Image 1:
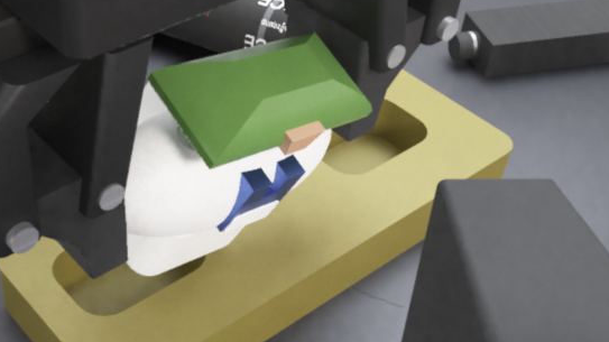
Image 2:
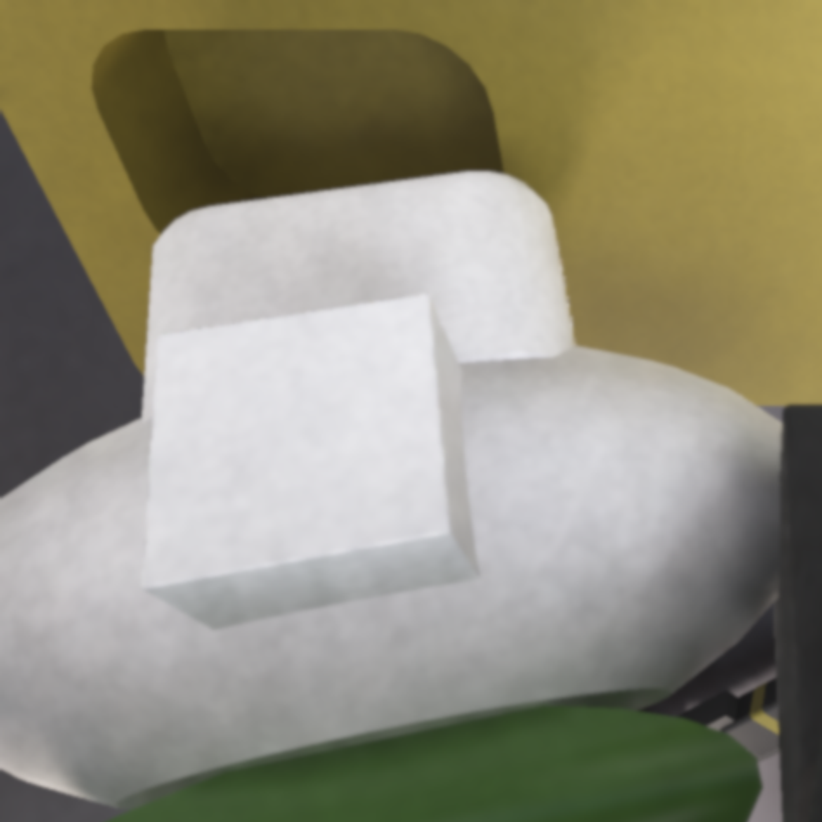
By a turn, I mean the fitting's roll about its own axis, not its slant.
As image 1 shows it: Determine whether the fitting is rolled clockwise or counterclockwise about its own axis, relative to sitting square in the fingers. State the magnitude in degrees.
2.4 deg clockwise

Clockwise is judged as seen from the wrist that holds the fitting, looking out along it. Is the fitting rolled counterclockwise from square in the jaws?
no

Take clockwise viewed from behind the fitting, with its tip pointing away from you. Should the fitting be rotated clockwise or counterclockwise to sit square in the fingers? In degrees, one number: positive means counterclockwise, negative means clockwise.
2.4

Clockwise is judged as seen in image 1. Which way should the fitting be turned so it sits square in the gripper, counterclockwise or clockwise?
counterclockwise
